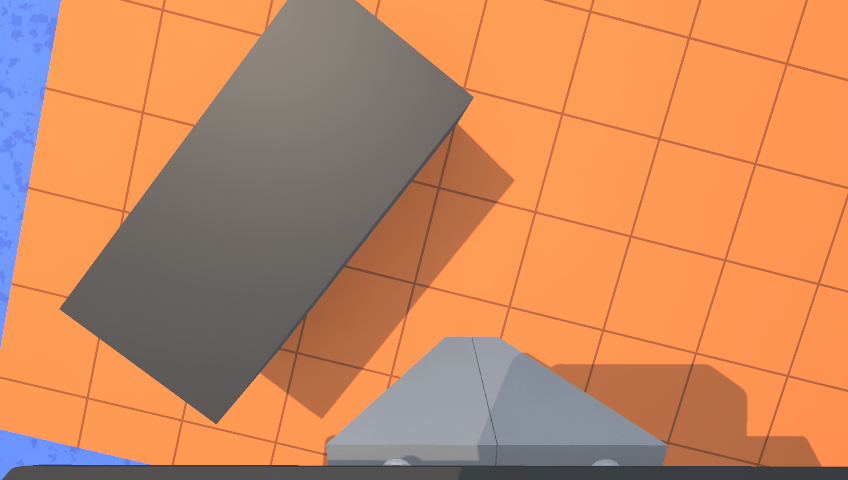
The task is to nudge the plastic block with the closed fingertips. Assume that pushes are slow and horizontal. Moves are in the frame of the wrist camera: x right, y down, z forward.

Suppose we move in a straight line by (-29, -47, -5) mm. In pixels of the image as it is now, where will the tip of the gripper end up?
(357, 164)

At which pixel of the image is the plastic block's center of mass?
(291, 200)

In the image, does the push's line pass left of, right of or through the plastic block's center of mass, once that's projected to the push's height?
Right of it

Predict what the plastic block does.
It slides, and turns counterclockwise by about 20° (seen from above).

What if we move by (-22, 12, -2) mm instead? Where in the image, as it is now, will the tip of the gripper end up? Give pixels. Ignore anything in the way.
(388, 396)

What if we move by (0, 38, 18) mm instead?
(465, 462)

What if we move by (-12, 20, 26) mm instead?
(423, 394)

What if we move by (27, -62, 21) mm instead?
(554, 127)

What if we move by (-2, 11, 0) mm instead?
(462, 386)
